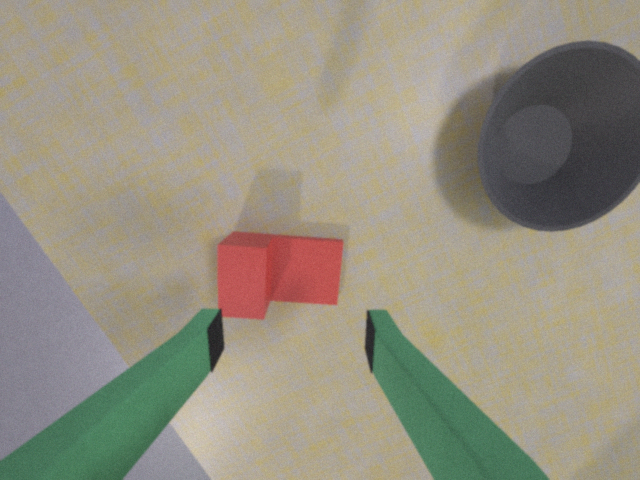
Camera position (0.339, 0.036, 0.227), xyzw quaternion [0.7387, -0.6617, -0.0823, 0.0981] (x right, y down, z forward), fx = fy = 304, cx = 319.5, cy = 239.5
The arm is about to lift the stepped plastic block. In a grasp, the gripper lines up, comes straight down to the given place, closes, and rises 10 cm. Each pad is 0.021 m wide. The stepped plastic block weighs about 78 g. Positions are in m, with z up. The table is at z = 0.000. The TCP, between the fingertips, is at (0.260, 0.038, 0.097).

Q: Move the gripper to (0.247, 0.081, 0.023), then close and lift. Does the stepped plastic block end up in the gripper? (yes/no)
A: yes

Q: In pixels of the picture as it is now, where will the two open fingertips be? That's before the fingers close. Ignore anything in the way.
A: (192, 284) and (287, 285)

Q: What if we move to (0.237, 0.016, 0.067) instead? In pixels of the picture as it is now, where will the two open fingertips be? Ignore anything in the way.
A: (274, 339) and (388, 340)

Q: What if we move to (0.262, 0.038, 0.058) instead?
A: (242, 290) and (356, 291)

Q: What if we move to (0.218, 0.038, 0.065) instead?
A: (236, 362) and (347, 362)

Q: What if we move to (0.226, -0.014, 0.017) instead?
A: (322, 319) and (410, 320)
